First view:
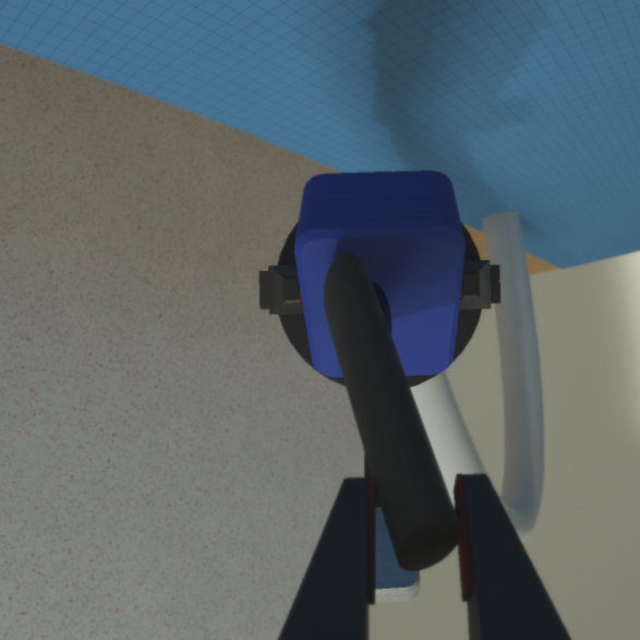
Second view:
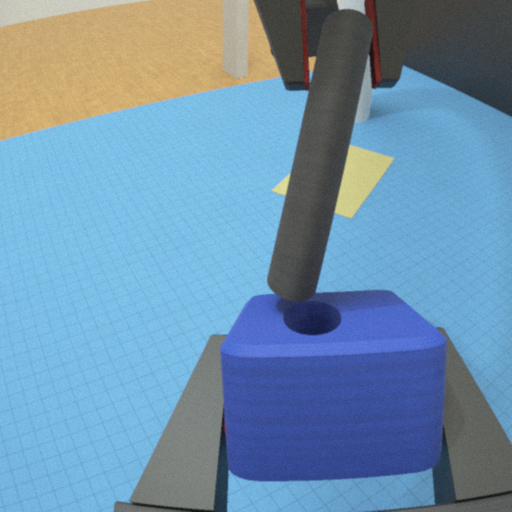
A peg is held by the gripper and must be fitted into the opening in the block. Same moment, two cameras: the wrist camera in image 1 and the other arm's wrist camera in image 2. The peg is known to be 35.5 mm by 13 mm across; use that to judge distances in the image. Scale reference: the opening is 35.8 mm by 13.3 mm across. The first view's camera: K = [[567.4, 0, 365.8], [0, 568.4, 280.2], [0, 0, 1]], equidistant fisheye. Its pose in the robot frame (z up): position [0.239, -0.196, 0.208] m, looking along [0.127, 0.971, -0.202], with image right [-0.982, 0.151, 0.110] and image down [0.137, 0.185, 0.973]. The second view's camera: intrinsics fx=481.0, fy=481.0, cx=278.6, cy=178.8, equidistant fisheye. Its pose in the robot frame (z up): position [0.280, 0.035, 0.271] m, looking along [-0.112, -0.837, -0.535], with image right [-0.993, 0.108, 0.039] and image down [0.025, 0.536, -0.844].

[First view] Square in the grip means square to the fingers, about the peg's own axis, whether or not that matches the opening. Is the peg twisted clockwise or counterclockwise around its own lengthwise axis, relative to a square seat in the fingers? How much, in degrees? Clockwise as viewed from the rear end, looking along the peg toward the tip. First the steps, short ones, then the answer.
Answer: Across its tip, its midline runs from (324, 307) to (372, 297)
Square in the fingers, that would run from (324, 307) to (372, 296)
So it's rolled about 1° clockwise
Final answer: Clockwise, 1°

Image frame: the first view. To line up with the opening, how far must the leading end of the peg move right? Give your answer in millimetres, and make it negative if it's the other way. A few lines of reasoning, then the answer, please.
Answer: Tip at (348, 302), opening at (368, 325)
Gap along the axis ≈ 5.7 mm
Pushed straight in, it lands at (349, 287)
Its miss has a component of 20.0 px left
Scale that way ≈ 3.63 px/mm
Offset = 20.0 / 3.63 = 5.5 mm
Final answer: 5.5

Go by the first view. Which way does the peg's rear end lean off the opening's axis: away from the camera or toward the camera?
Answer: Away

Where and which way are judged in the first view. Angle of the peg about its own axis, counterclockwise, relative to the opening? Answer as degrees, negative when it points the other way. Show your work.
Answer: Across its tip, its midline runs from (324, 307) to (372, 297)
Matched to the opening, that would run from (324, 307) to (372, 297)
So it's rolled about 0°
Final answer: 0

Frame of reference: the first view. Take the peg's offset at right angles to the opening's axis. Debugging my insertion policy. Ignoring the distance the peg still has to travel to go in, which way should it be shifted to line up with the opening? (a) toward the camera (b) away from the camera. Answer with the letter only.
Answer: b

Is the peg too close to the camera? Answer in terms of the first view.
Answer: Yes.

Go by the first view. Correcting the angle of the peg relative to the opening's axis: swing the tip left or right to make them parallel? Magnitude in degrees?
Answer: Right, 15°
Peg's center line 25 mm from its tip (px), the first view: (373, 380)
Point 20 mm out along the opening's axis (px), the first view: (368, 381)
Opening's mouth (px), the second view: (312, 315)
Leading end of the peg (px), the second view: (291, 282)
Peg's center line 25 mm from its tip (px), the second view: (313, 188)
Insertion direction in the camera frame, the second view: [0.03, 1.00, -0.07]
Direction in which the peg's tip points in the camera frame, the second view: [-0.22, 0.98, 0.03]
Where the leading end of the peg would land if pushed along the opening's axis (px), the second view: (292, 303)

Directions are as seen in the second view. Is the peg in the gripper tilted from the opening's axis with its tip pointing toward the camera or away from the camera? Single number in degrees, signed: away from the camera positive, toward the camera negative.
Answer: 5

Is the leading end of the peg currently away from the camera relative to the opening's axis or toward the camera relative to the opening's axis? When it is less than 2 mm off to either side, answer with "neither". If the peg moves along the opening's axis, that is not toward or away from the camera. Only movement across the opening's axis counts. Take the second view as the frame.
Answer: Away

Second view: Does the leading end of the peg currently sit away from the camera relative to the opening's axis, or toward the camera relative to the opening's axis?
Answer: Away
